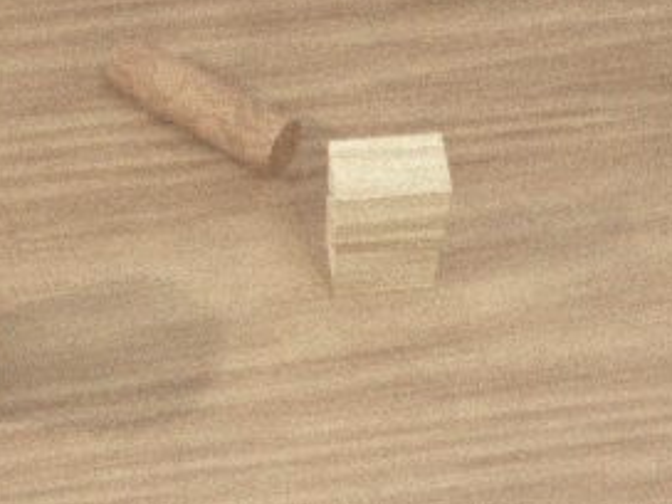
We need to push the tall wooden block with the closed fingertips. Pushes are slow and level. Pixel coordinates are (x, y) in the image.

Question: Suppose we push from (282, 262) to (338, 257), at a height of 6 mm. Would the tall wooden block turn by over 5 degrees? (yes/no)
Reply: no
